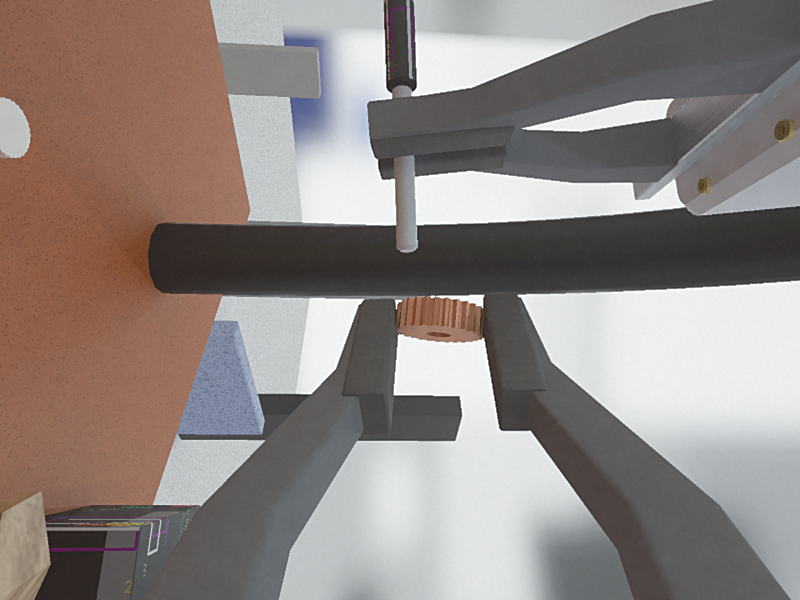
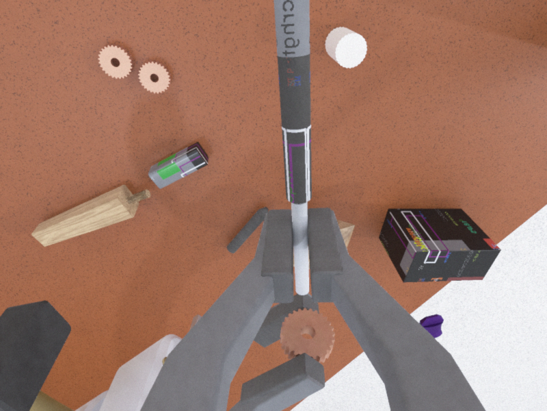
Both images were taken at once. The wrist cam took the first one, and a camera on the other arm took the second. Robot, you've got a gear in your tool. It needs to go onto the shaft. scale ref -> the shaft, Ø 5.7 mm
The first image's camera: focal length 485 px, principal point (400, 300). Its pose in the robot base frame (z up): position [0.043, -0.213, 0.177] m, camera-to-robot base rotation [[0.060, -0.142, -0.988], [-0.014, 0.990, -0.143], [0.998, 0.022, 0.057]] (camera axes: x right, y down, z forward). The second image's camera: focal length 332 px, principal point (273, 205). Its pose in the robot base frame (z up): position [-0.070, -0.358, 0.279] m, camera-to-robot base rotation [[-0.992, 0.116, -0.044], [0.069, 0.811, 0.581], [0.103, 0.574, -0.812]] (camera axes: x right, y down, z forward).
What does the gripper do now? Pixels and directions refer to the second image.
Swing the gear's rear end 7° to the right and 7° nearer to the camera, pivoting on its leading end. Shift the gear 1.8 mm to the left and 8.4 mm further from the camera. Then slide it straight on.
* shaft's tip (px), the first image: (407, 250)
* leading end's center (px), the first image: (440, 308)
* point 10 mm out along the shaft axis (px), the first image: (408, 287)
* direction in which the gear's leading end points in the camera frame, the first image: [0.10, -0.96, 0.25]
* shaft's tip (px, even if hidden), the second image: (302, 291)
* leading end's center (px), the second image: (308, 332)
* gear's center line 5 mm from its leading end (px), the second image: (306, 337)
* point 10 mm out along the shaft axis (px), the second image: (303, 307)
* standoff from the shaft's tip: 15.8 mm
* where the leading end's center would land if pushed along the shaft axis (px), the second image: (307, 307)
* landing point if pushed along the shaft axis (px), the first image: (438, 250)
